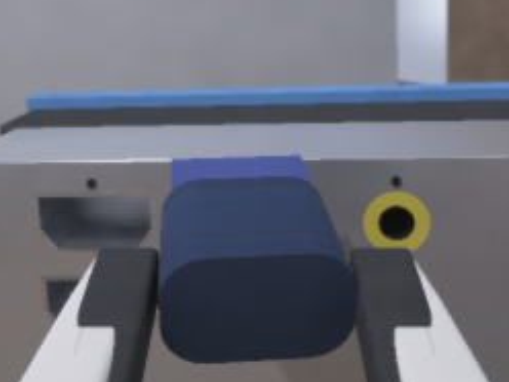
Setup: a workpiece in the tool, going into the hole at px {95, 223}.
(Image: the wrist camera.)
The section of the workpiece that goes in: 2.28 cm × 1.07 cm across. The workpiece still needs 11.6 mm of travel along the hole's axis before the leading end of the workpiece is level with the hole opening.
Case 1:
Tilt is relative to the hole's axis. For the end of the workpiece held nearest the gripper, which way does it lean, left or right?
right
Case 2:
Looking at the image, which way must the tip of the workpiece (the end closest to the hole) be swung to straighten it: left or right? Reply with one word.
right
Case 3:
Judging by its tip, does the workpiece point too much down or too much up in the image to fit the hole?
up
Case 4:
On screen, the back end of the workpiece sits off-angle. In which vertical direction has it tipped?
Down
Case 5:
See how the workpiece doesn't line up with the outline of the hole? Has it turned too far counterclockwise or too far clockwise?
clockwise
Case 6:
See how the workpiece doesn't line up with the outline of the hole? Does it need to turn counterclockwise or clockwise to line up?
counterclockwise
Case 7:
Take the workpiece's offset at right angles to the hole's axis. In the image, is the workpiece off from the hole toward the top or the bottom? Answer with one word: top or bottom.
top
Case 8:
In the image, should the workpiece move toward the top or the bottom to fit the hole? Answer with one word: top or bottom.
bottom
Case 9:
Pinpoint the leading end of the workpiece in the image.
[236, 184]
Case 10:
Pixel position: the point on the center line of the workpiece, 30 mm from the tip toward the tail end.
[253, 275]
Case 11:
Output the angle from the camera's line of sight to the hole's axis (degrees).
27°
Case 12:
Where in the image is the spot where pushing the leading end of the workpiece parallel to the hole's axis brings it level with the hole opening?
[245, 166]
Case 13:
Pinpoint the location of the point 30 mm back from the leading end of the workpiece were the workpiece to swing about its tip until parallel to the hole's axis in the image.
[204, 247]
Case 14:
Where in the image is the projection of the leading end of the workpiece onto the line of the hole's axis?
[74, 244]
